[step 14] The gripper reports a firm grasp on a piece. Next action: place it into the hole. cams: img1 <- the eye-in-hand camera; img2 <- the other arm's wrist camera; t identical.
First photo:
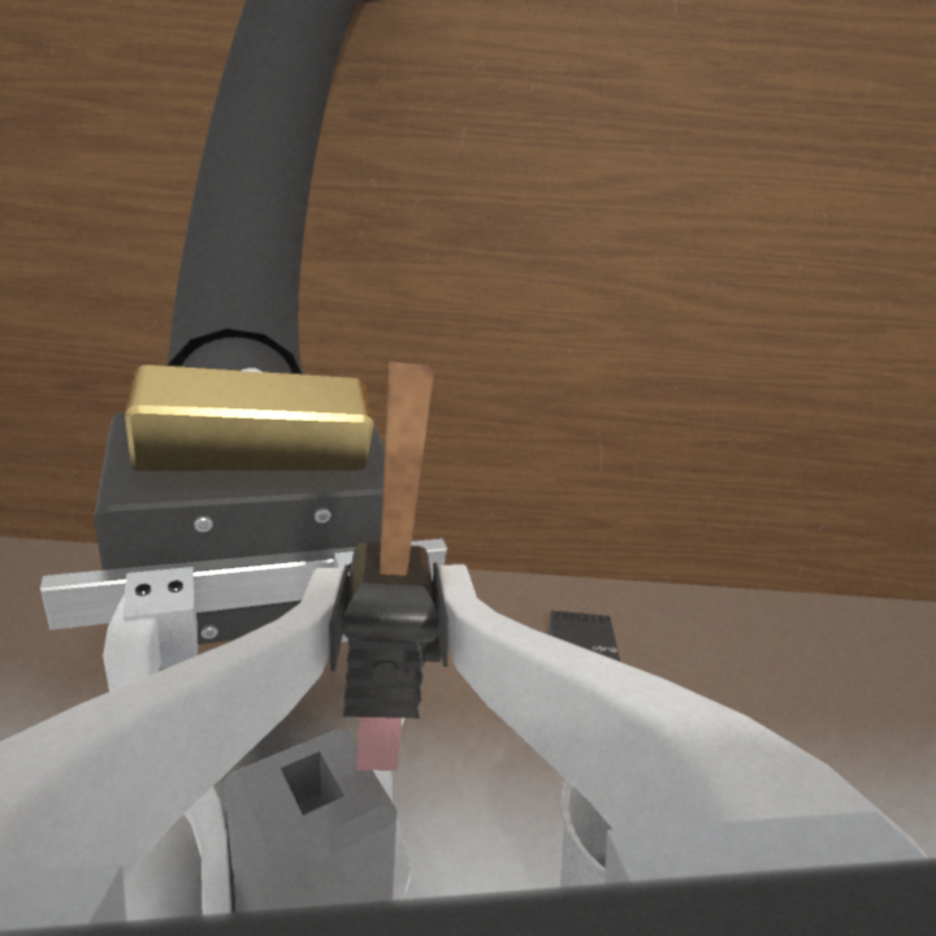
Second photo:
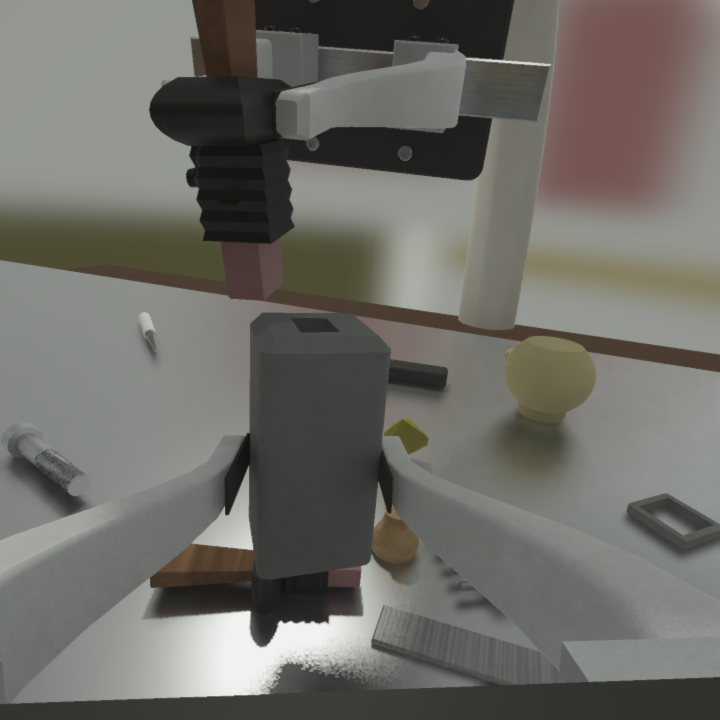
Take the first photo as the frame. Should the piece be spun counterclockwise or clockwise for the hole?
Counterclockwise
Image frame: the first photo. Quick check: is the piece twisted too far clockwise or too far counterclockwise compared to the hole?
clockwise
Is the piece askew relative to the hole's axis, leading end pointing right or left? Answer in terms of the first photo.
left
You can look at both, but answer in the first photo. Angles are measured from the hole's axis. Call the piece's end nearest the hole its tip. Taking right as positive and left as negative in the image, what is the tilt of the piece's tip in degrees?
-3°
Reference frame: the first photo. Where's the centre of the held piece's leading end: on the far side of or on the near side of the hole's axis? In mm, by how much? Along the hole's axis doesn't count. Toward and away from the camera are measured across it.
far side, 0.4 mm
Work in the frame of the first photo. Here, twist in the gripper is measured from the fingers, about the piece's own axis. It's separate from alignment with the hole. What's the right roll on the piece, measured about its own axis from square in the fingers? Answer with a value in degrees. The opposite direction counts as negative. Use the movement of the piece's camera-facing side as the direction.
1
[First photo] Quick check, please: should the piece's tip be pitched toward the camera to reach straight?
No
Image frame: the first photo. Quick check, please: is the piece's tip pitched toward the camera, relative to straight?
Yes
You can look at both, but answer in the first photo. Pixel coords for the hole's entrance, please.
(311, 781)
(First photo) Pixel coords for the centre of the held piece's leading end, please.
(377, 751)
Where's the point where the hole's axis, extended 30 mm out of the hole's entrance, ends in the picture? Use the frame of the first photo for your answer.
(308, 652)
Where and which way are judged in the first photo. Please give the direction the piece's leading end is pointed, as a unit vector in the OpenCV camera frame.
[-0.11, 0.97, 0.22]
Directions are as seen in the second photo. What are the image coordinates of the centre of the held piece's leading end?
(257, 290)
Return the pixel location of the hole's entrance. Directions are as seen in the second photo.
(314, 324)
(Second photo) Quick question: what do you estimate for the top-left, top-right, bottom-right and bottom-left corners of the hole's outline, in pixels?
(290, 318), (326, 318), (340, 332), (300, 332)
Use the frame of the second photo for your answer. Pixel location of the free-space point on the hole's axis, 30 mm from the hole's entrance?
(321, 167)
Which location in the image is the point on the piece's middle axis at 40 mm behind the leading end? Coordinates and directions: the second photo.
(231, 58)
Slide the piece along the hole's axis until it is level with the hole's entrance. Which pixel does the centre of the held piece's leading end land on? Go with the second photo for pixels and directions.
(257, 319)
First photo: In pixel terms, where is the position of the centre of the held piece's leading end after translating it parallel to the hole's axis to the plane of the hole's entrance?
(376, 774)
